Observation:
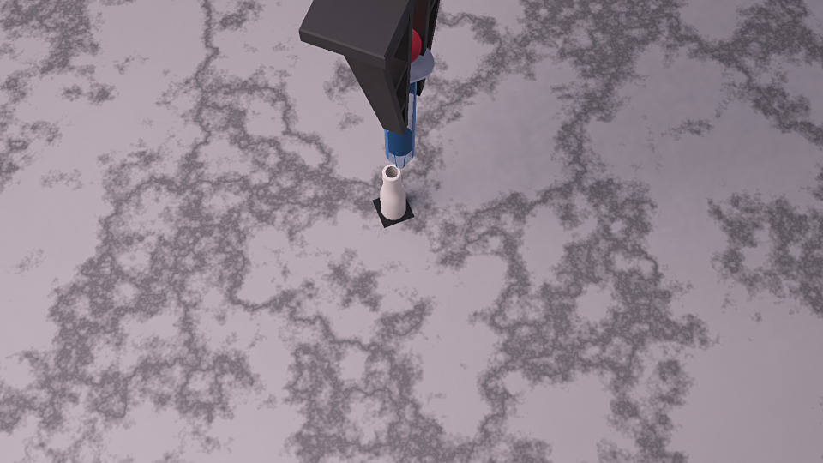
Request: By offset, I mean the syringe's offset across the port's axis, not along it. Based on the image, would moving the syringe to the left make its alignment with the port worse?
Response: No

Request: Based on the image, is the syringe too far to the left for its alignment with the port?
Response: No

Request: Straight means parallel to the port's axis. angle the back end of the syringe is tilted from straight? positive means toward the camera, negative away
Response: +2°
